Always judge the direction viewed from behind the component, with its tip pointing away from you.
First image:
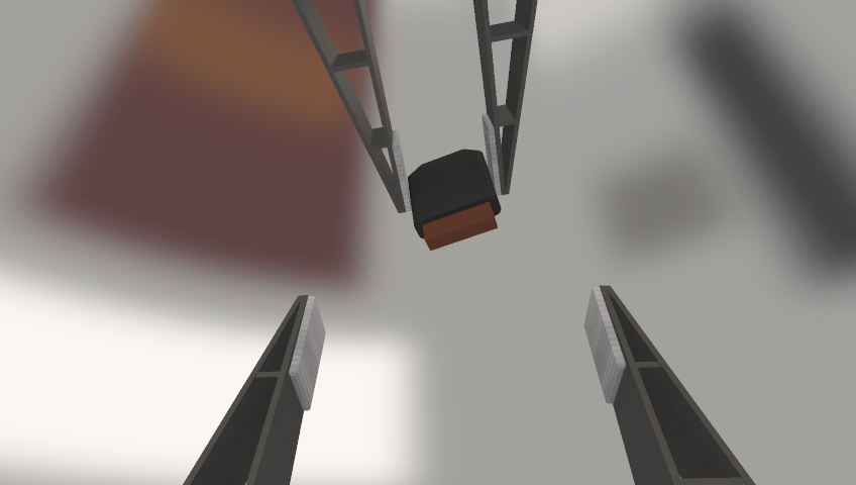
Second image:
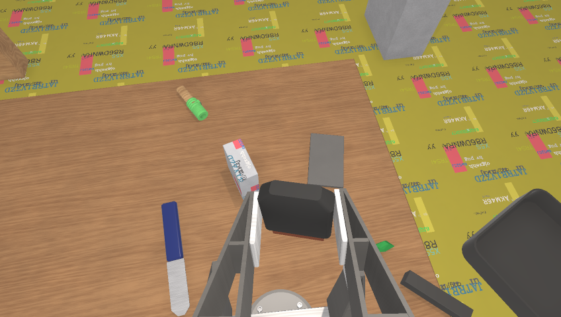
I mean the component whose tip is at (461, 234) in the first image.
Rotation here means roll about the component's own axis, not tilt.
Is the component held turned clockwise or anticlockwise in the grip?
Clockwise
